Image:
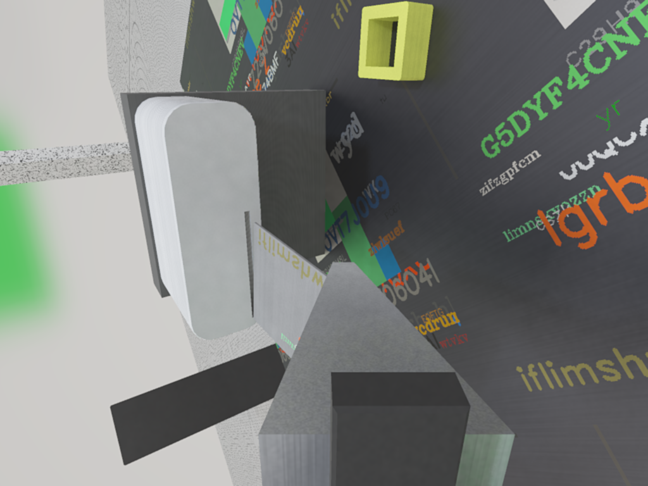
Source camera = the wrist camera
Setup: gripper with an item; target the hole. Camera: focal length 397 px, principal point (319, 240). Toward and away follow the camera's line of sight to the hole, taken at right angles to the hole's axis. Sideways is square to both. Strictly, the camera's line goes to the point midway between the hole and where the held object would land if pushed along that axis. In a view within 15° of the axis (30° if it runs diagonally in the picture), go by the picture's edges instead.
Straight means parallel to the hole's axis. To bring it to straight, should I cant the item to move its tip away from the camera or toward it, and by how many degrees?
Tip away from the camera, 10°

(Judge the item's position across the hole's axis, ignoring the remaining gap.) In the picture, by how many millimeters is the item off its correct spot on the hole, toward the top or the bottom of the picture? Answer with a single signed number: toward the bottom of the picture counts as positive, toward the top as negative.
+1.2 mm

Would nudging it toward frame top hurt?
No

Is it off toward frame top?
No

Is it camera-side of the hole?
No.

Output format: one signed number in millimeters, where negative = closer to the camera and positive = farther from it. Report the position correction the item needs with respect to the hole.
-1.2
